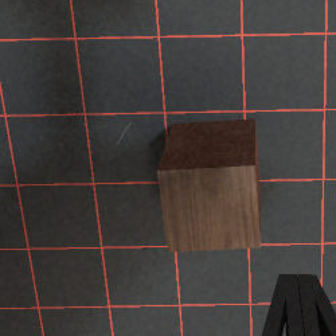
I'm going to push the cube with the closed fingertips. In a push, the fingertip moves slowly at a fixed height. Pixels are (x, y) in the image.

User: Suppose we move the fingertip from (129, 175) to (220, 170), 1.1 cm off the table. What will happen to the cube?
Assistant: It slides along with almost no turn.
